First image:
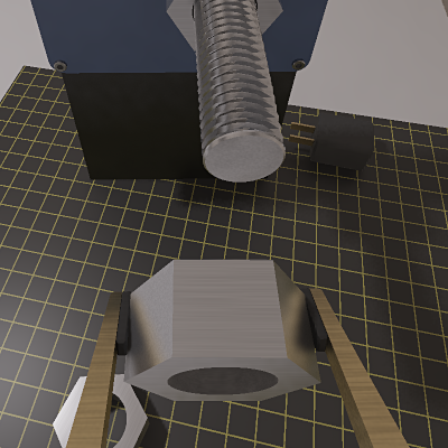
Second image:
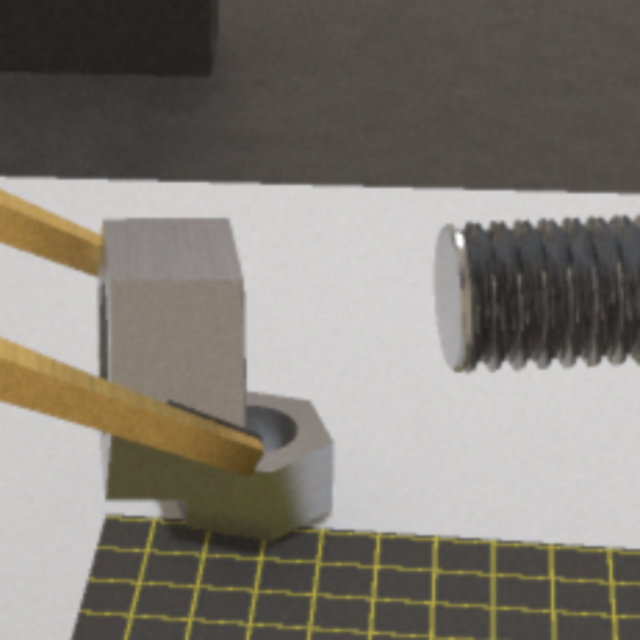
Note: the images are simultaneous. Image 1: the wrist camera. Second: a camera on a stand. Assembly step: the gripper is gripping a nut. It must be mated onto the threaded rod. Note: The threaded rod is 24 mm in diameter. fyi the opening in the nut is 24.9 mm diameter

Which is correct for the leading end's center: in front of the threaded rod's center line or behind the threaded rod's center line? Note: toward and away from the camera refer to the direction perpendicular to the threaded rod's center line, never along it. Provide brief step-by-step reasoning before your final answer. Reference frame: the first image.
The first image: leading end at (217, 293), threaded rod at (244, 160)
The second image: leading end at (232, 357), threaded rod at (447, 298)
Let g be the gap along the axis, d the offset away from the first image's camera, and s the offset to the right in the first image
s ≈ -10.3 mm
In the first image it looks 32.8 mm out along the axis: 0.81 g + 0.58 d + 0.03 s = 32.8
In the second image it looks 7.8 mm across the axis (down is positive): 0.94 d + 0.33 s = 7.8
Solving: g = 32.3 mm, d = 11.9 mm
=> Behind
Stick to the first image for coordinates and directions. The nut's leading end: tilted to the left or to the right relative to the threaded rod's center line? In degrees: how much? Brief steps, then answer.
Leading end at (217, 293)
20 mm back along its center line: (222, 380)
If it were straight, that would be at (223, 381)
The difference has a component of 0.9 px to the left
At about 4.43 px/mm, that's 0.9 / 4.43 = 0.2 mm
Its tail end leans asin(0.2 / 20) = 1° that way, so its leading end points to the right
=> Right, 1°
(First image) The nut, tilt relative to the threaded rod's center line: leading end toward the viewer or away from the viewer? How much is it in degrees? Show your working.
Leading end at (217, 293)
20 mm back along its center line: (222, 380)
If it were straight, that would be at (223, 381)
The difference has a component of 0.7 px toward the viewer
At about 0.97 px/mm, that's 0.7 / 0.97 = 0.7 mm
Its tail end leans asin(0.7 / 20) = 2° that way, so its leading end points away from the viewer
=> Away, 2°
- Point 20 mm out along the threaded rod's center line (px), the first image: (252, 224)
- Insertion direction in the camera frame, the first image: [-0.01, -0.77, 0.64]
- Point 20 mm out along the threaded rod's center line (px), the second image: (318, 303)
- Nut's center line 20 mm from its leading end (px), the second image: (106, 358)
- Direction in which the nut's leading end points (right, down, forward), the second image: [1.00, 0.00, 0.05]
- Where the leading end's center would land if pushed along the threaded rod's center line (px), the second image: (434, 348)
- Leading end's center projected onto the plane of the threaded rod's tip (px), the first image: (210, 186)
